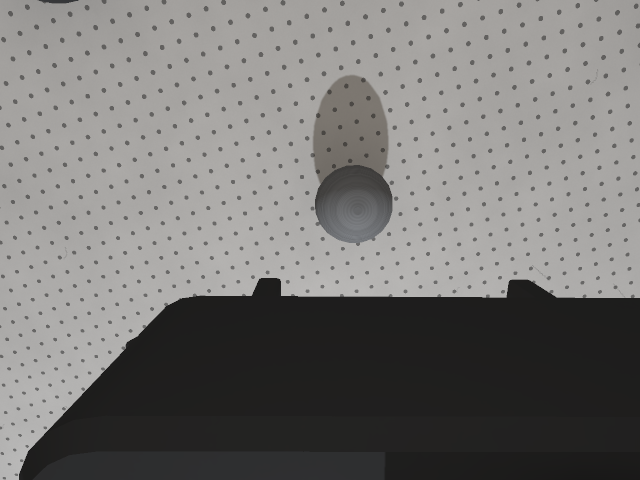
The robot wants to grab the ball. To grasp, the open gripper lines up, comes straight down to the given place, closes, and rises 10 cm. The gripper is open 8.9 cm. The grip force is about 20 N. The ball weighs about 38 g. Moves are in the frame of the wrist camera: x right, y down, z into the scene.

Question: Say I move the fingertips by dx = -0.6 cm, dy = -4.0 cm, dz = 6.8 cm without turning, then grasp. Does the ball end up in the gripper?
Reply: No
